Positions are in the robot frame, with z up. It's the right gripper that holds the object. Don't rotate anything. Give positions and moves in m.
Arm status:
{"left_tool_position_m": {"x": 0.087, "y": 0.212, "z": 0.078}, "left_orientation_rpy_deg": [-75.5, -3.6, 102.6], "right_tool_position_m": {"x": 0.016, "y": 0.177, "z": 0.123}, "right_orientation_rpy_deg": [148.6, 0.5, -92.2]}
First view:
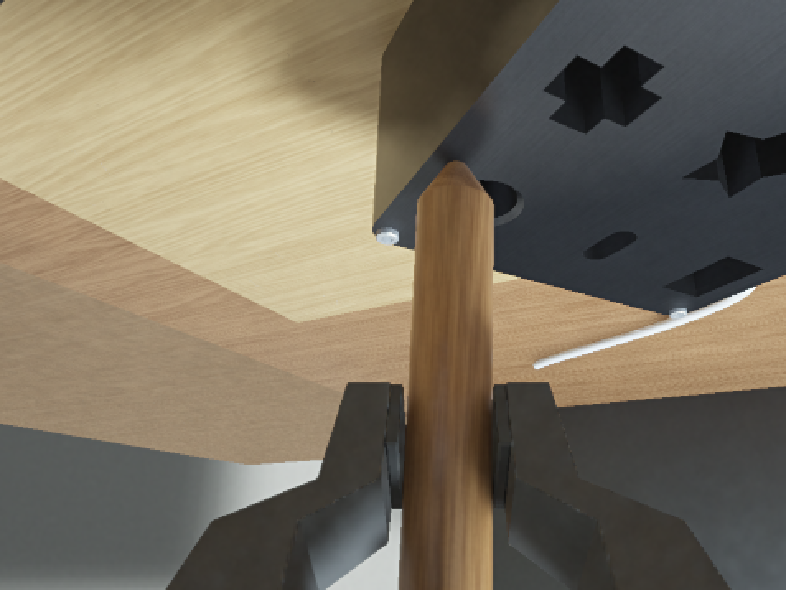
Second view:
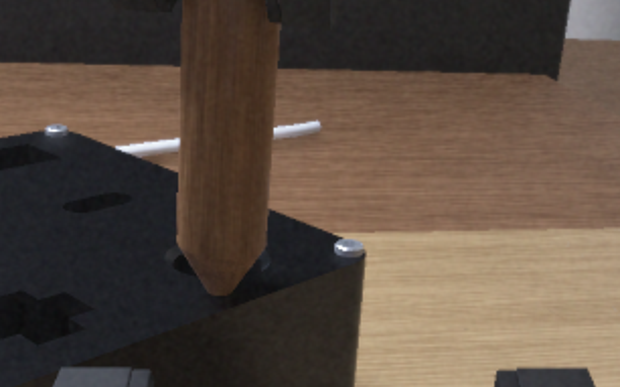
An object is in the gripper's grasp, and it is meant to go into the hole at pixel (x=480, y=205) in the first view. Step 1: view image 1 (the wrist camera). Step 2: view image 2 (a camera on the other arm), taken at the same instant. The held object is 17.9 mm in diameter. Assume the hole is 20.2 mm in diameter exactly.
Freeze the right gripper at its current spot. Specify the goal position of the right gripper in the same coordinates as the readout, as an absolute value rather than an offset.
{"x": 0.016, "y": 0.177, "z": 0.123}

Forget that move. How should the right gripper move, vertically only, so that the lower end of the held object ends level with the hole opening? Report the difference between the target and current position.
{"x": 0.000, "y": 0.000, "z": 0.000}
